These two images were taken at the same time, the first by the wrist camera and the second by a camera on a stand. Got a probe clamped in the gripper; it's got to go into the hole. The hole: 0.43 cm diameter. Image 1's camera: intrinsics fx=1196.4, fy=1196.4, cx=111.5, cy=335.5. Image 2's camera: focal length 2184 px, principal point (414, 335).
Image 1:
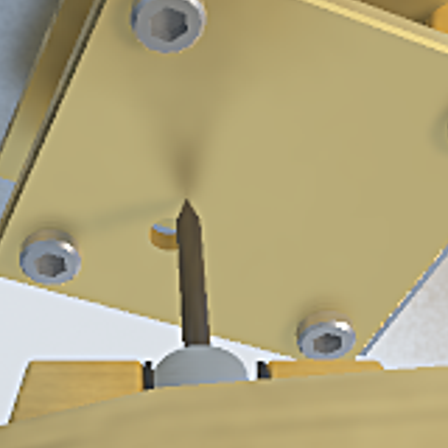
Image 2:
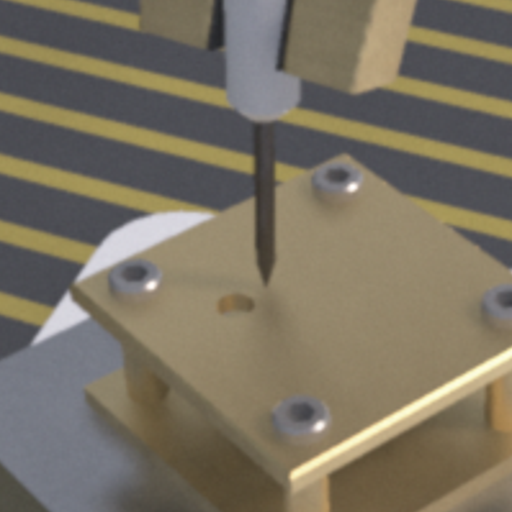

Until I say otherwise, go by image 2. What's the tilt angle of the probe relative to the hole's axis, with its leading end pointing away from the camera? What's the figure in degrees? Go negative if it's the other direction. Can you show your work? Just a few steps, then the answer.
If it were straight, the probe would be seen about 51° from end-on
It's seen about 56° from end-on
Its rear end leans 56 - 51 = 5° away from the camera, so its leading end points towards the camera
Answer: -5
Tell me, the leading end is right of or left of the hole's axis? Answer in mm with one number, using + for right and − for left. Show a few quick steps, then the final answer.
Leading end at (266, 286), hole at (235, 305)
Gap along the axis ≈ 0.2 mm
Pushed straight in, it lands at (266, 287)
Its miss has a component of 32.3 px right
Scale that way ≈ 8.92 px/mm
Offset = 32.3 / 8.92 = 3.6 mm
Answer: 3.6
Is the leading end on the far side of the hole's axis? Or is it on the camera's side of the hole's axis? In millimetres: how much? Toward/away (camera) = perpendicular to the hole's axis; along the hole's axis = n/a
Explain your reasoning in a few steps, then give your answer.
Image 2: leading end at (266, 286), hole at (235, 305)
Image 1: leading end at (186, 200), hole at (170, 234)
Let g be the gap along the axis, d the offset away from image 2's camera, and s the offset to the right in image 2
s ≈ 3.6 mm
In image 2 it looks 1.9 mm out along the axis: 0.78 g + 0.63 d - 0.01 s = 1.9
In image 1 it looks -3.1 mm out along the axis: 0.67 g - 0.64 d - 0.38 s = -3.1
Solving: g = 0.2 mm, d = 2.9 mm
Answer: far side, 2.9 mm
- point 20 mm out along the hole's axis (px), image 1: (178, 390)
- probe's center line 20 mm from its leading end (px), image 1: (196, 343)
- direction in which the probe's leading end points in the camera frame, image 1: [0.01, -0.67, 0.74]
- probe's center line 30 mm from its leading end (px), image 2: (262, 51)
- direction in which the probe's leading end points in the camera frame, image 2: [-0.03, 0.81, 0.58]
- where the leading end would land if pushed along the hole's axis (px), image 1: (186, 199)
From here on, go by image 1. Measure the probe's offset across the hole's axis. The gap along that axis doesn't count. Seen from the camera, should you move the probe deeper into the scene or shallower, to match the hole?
Deeper
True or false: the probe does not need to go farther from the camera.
False
